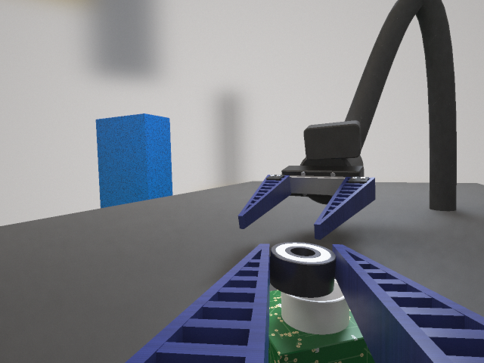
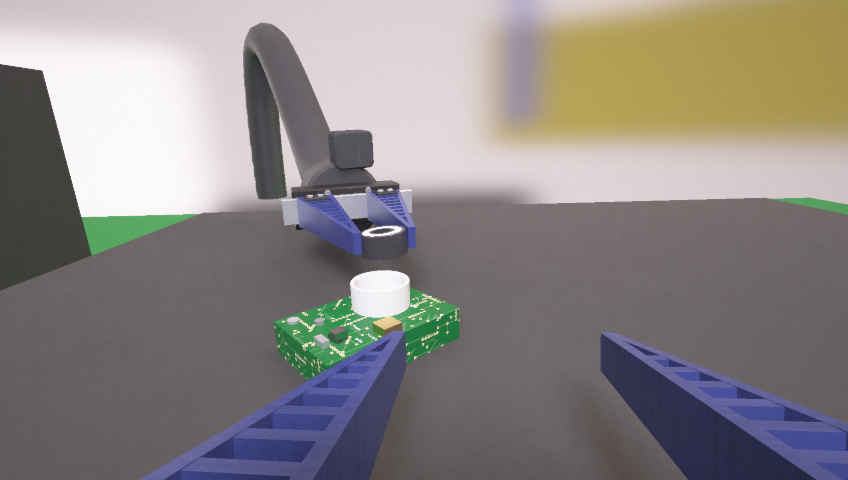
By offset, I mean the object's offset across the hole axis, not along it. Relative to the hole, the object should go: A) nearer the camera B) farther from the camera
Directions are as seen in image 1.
B

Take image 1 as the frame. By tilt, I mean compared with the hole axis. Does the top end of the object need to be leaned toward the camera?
No

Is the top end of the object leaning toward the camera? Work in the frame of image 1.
Yes

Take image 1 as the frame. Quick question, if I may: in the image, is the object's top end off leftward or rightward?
It is off 4° rightward.

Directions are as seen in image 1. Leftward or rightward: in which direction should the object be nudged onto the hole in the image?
Rightward

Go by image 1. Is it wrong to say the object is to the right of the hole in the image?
Yes
